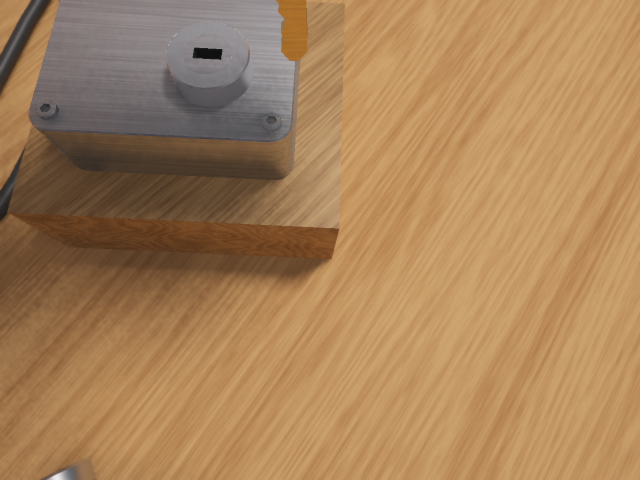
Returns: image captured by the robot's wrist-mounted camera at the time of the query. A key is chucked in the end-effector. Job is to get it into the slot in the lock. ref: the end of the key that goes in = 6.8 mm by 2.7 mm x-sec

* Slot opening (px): [207, 53]
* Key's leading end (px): [293, 56]
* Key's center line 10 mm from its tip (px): [291, 21]
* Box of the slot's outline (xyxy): [192, 47, 222, 59]
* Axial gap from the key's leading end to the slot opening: 8.9 mm
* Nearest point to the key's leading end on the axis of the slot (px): [199, 27]
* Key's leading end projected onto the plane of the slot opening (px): [294, 81]
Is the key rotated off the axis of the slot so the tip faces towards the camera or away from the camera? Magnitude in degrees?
3° towards
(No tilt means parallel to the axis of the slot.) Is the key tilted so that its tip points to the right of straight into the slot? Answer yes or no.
yes
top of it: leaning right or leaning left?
left
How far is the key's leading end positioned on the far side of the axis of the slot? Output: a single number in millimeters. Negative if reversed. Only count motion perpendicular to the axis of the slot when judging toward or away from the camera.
-11.9
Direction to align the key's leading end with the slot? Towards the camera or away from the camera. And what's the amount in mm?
11.9 mm away
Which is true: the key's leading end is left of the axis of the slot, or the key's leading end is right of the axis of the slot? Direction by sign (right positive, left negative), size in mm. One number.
21.0
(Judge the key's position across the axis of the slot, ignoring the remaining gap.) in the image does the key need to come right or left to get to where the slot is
left
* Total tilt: 3°
